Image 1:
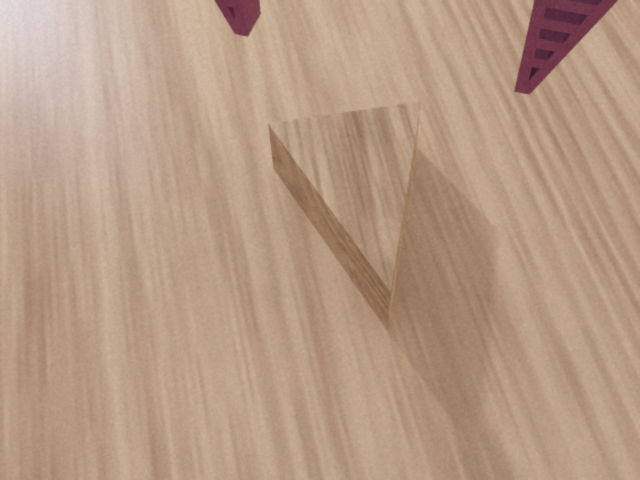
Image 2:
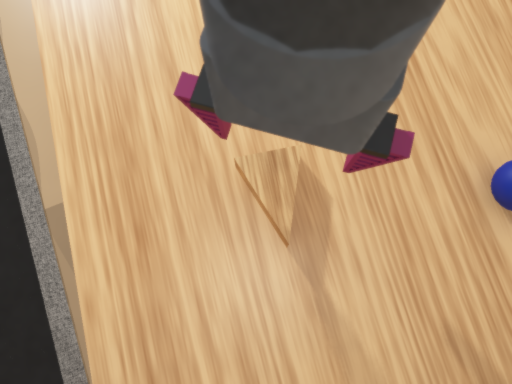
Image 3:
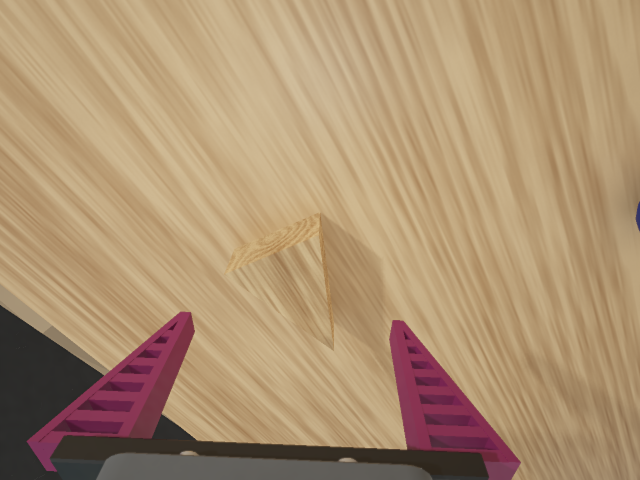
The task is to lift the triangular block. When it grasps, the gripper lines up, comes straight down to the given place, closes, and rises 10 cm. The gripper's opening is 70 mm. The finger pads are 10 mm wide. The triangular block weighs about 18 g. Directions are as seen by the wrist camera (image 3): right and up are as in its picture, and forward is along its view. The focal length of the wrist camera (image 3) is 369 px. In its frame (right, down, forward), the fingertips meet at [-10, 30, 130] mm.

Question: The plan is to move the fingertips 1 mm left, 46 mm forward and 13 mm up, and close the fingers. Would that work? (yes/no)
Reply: yes
